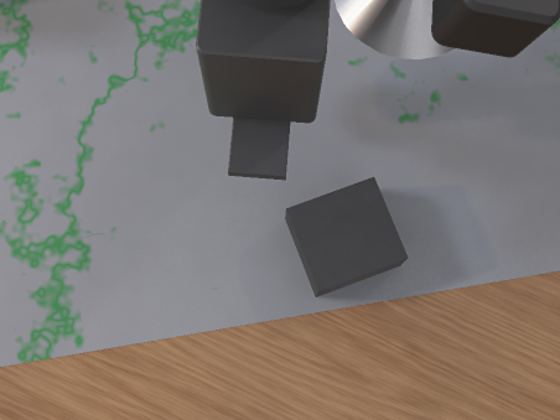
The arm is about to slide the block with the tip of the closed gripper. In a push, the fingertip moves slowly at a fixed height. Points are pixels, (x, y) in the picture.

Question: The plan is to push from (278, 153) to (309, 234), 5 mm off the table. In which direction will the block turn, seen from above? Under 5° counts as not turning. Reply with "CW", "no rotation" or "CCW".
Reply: CCW
